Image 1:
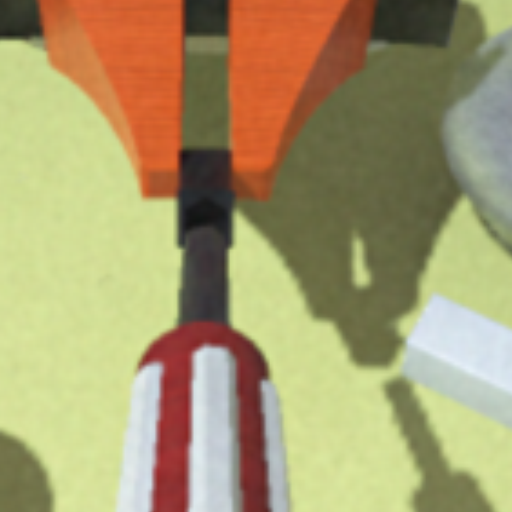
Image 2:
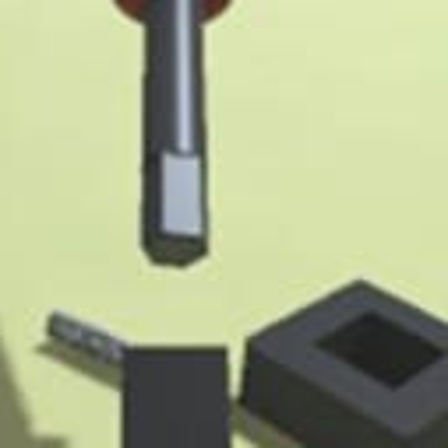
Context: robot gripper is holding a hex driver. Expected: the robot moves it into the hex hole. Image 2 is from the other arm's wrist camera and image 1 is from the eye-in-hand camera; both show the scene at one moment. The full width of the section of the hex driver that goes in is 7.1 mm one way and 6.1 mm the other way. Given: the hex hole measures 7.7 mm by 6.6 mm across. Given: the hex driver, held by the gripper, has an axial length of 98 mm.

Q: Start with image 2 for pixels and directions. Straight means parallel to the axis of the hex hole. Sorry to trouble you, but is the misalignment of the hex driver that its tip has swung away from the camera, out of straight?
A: No
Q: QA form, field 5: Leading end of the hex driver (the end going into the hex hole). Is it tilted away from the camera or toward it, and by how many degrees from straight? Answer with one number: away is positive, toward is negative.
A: -2°
